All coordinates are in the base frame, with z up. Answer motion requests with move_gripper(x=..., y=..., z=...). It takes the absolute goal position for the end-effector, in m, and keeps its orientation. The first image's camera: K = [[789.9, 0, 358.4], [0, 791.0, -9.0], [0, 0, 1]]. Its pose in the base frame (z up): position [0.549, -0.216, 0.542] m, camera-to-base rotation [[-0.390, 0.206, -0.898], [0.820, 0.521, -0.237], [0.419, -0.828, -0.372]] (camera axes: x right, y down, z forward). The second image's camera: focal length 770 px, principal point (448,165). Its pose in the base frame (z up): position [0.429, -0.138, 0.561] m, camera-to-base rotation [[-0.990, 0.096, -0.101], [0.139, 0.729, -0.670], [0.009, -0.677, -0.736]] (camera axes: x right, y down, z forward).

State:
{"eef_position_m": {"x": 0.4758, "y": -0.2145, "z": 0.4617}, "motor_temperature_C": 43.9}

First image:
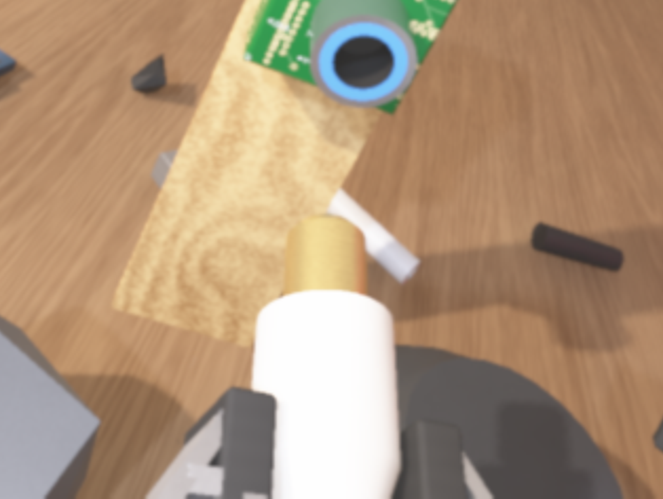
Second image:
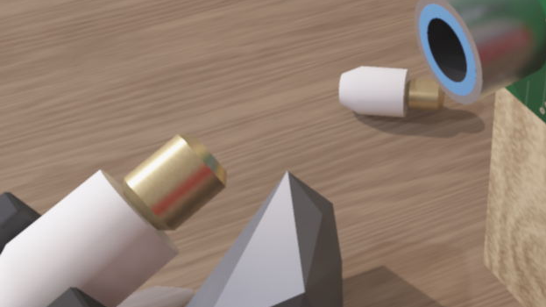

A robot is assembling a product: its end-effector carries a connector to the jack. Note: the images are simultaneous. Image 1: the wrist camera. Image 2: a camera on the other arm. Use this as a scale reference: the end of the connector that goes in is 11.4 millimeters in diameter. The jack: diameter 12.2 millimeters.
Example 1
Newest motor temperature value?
43.9 C
